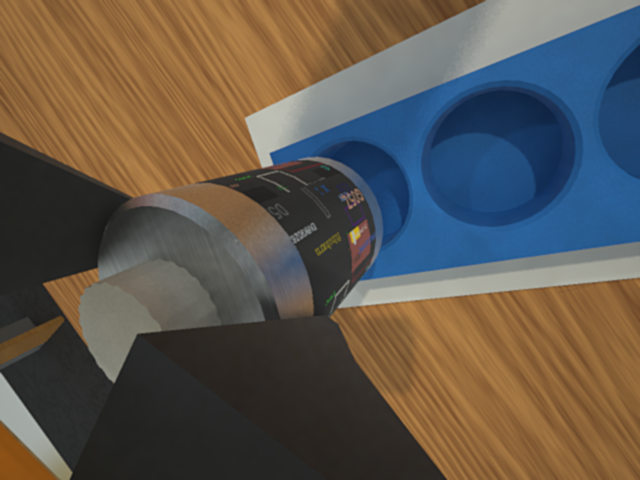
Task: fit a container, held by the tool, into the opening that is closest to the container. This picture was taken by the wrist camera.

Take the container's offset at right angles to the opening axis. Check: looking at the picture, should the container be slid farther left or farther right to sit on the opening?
Farther left
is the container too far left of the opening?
no
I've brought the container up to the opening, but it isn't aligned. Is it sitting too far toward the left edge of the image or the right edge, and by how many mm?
The right edge, 1.8 mm
